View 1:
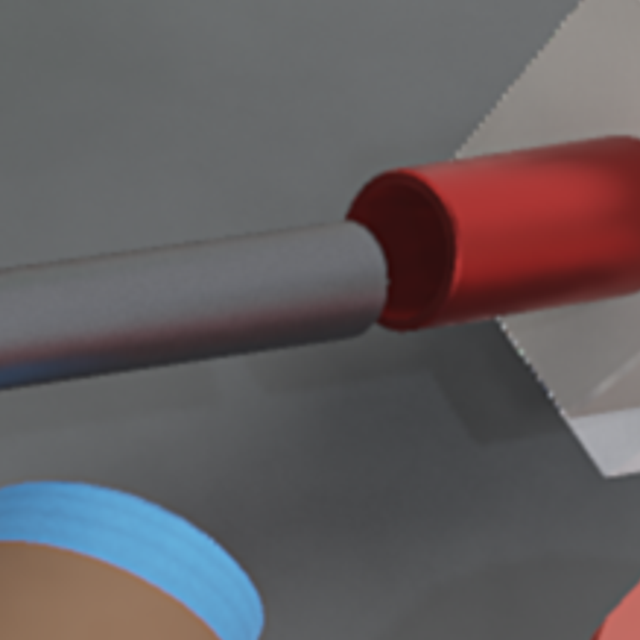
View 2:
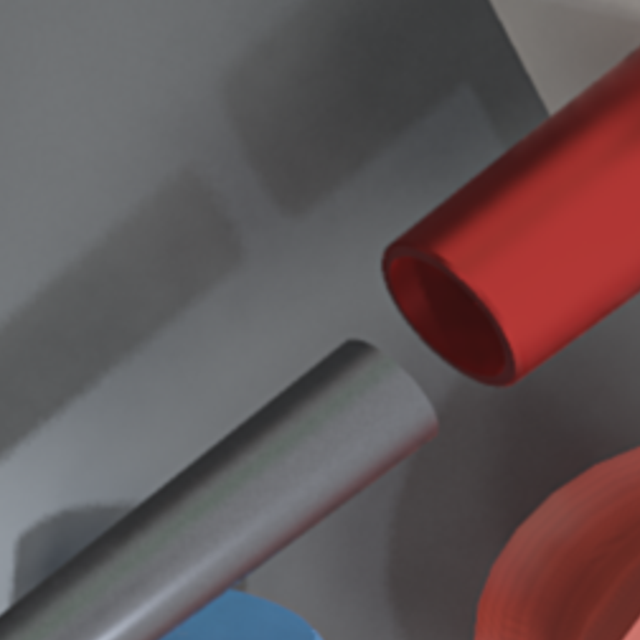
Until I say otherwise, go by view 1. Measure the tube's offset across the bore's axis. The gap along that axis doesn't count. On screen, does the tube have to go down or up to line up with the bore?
Up
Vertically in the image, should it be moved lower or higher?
Higher
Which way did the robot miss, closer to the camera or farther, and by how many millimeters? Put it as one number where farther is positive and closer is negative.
-2 mm
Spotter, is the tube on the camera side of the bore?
Yes
